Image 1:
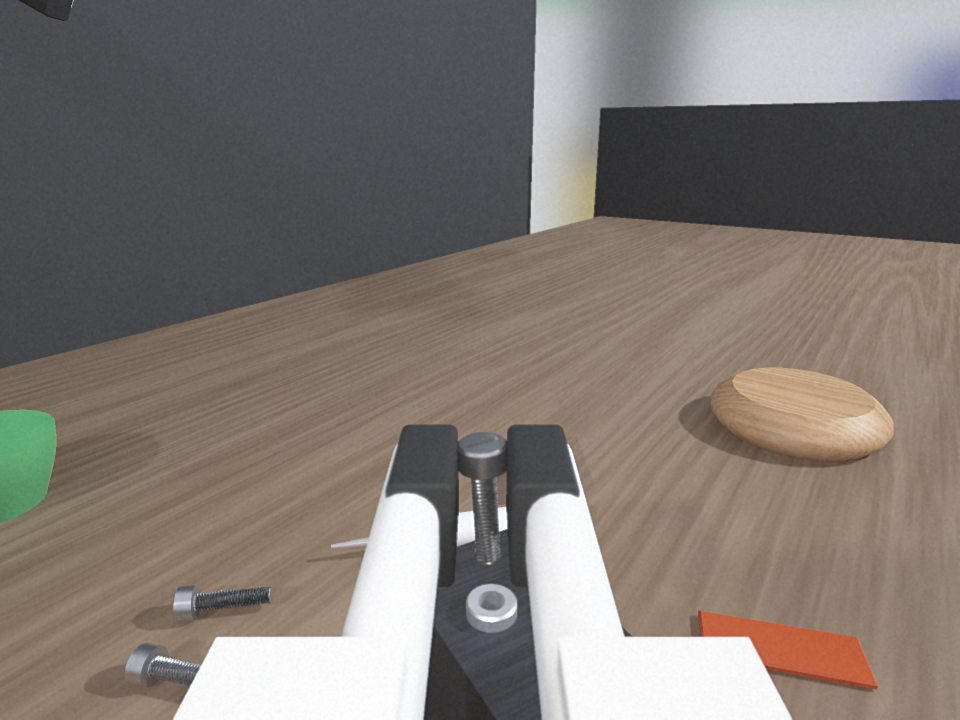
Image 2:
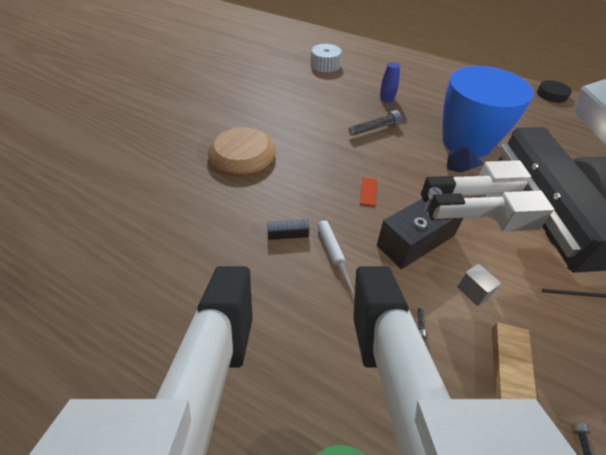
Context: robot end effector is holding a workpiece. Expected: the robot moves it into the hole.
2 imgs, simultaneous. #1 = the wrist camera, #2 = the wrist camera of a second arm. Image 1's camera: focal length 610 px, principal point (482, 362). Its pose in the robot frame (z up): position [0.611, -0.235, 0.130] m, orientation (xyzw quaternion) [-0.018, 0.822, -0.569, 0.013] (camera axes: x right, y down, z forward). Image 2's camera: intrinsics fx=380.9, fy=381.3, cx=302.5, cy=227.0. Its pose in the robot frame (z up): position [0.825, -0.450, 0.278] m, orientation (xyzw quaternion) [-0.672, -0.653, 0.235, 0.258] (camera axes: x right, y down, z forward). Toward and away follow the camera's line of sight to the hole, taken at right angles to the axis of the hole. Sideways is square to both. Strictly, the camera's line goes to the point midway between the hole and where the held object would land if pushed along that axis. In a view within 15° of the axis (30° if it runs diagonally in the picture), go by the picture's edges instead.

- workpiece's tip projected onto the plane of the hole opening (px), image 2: (422, 222)
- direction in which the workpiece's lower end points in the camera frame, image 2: [-0.03, 0.62, 0.79]
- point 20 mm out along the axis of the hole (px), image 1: (492, 519)
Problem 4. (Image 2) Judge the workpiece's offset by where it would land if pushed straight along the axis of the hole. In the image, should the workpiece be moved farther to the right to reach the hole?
No
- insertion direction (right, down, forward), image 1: [0.00, 0.94, 0.35]
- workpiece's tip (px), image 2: (426, 212)
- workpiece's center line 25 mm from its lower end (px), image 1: (482, 445)
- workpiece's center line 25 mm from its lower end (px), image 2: (435, 191)
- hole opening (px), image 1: (491, 600)
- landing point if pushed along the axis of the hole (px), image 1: (488, 605)
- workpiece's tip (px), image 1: (488, 557)
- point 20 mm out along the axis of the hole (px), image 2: (427, 205)
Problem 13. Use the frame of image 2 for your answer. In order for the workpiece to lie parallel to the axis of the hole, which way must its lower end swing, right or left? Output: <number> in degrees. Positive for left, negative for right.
-1
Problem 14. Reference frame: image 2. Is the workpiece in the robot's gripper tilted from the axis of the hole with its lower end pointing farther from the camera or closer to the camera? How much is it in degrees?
farther, 2°
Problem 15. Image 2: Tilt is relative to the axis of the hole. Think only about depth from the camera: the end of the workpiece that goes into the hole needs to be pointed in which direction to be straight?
Toward the camera
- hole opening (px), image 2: (420, 221)
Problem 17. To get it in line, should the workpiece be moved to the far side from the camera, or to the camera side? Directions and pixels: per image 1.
To the far side from the camera, 2 mm.
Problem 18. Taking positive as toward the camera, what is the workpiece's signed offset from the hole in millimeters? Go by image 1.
+2 mm
